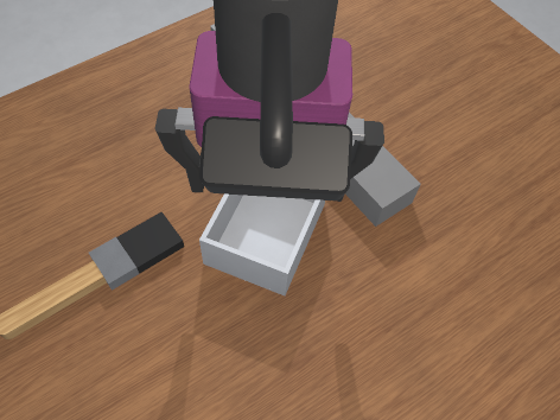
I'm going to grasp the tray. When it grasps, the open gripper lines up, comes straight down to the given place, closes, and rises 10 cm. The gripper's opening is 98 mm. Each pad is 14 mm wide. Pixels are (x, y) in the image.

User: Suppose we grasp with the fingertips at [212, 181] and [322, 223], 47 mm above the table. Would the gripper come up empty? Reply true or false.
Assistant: true
